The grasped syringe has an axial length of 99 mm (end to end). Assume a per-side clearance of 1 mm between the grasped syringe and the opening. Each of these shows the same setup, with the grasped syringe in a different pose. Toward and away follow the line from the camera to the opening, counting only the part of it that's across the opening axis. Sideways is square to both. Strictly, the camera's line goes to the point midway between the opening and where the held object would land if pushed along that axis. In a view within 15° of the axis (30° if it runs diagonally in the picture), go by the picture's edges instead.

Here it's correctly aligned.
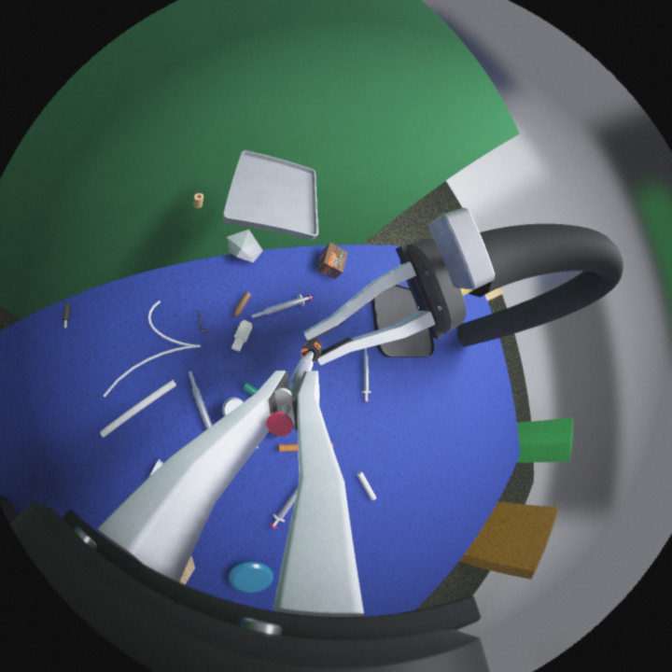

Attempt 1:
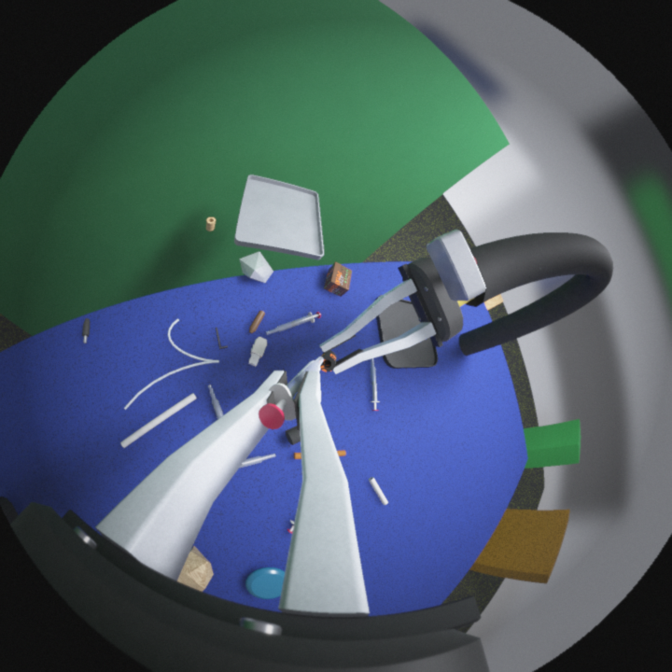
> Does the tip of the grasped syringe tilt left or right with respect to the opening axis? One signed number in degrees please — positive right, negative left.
6.1
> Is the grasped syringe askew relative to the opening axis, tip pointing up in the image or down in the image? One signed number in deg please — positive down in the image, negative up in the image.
0.5
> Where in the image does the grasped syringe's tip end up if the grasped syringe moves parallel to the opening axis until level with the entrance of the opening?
[323, 353]

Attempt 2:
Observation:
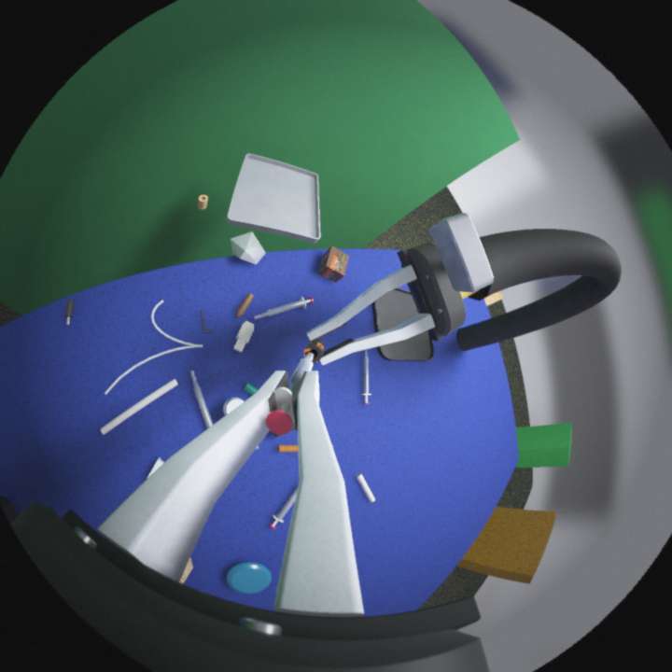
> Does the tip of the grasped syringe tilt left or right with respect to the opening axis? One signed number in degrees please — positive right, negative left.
0.0
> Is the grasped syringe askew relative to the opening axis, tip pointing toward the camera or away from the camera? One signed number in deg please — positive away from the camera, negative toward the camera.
0.0
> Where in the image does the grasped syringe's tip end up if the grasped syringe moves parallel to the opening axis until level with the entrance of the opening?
[311, 353]

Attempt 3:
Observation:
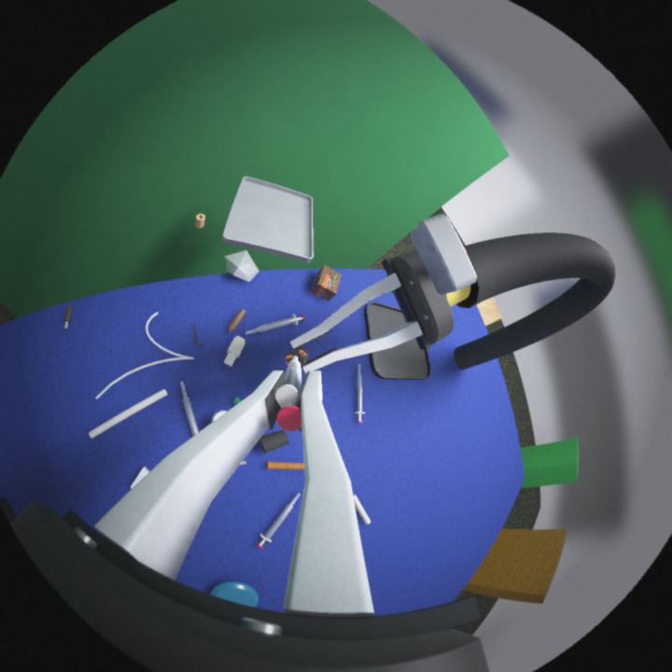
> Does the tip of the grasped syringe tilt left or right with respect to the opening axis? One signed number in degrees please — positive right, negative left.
-10.6
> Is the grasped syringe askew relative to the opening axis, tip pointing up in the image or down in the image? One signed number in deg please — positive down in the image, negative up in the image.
-4.2
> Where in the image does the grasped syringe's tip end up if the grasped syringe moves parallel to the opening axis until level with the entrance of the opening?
[294, 358]

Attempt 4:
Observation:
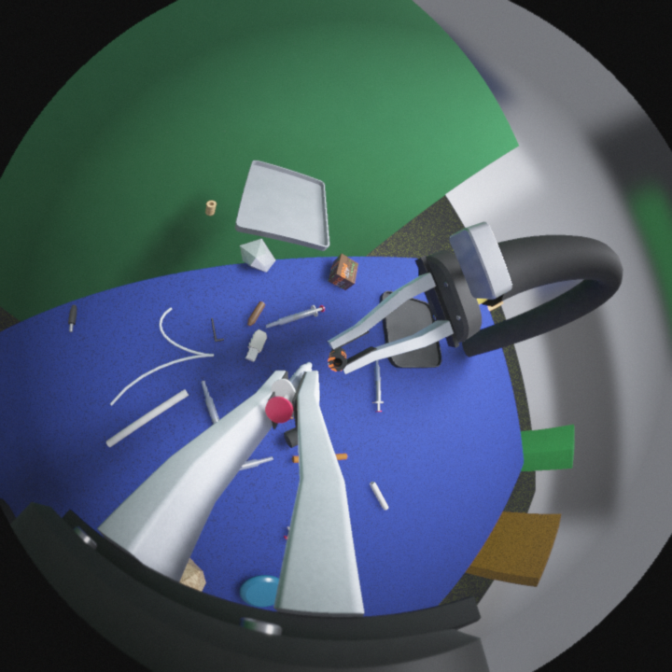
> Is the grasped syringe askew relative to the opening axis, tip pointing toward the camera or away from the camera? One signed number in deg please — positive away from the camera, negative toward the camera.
6.0
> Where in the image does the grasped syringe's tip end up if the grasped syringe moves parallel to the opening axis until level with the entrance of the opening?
[309, 365]

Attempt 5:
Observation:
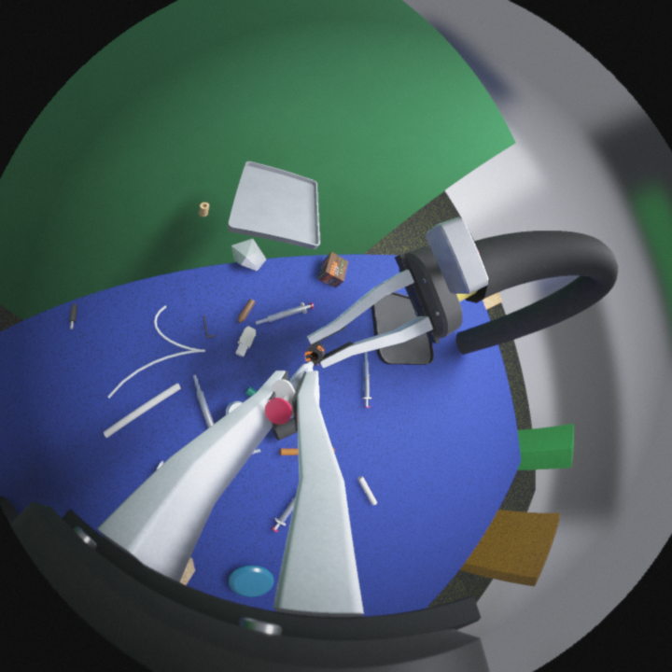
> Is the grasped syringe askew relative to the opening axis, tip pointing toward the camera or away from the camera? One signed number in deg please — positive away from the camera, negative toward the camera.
5.4
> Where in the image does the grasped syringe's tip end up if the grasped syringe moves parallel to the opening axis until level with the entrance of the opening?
[311, 361]

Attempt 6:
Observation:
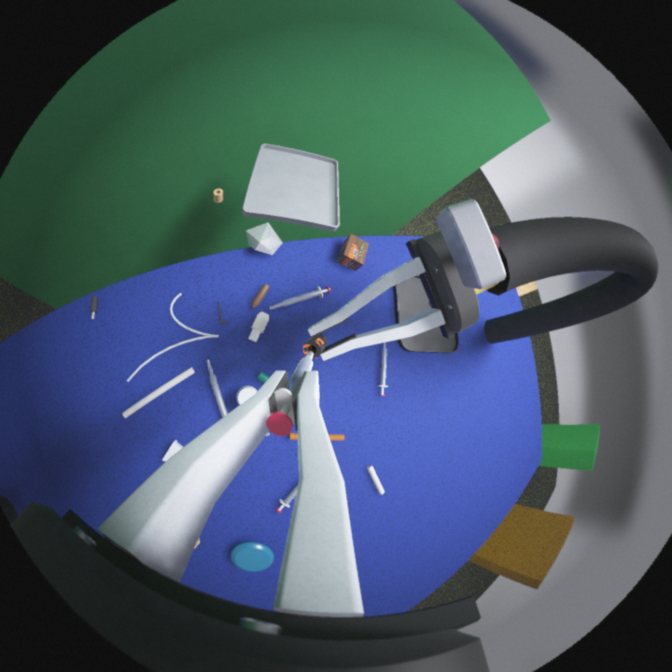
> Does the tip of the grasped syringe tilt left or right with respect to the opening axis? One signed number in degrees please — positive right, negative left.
-8.6
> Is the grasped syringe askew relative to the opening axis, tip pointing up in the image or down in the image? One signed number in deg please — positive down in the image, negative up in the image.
3.0
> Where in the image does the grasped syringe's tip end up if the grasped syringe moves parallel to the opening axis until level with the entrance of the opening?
[312, 351]

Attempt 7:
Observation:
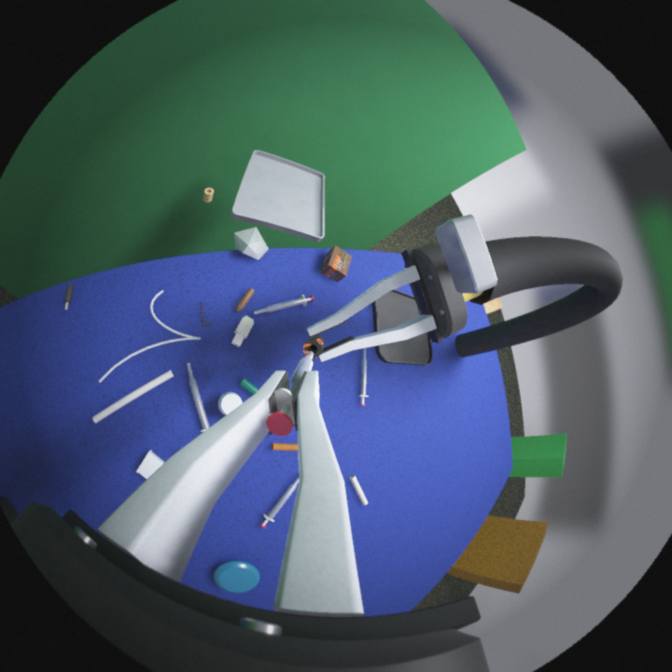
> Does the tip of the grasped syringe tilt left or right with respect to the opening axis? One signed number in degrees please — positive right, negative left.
-0.9
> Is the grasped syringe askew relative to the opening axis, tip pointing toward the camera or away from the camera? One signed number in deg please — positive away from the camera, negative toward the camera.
-1.7
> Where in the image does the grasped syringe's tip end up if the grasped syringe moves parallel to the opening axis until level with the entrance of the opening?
[310, 353]
